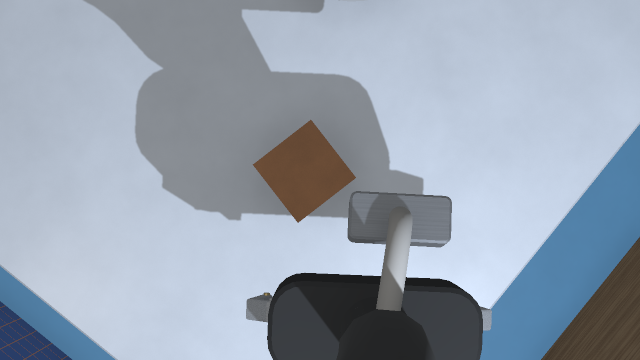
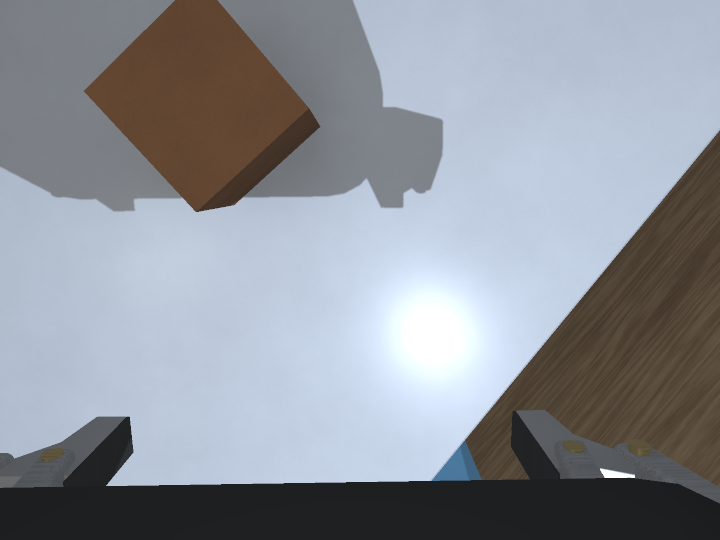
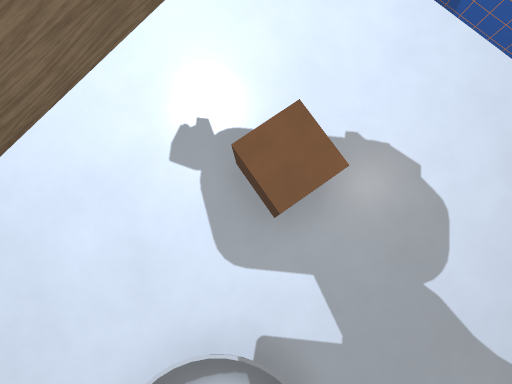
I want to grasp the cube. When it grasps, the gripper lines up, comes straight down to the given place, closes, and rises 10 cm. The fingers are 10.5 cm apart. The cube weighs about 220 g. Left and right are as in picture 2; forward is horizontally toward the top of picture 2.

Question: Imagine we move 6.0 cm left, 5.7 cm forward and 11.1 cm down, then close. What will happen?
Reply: It slips out as the fingers close.
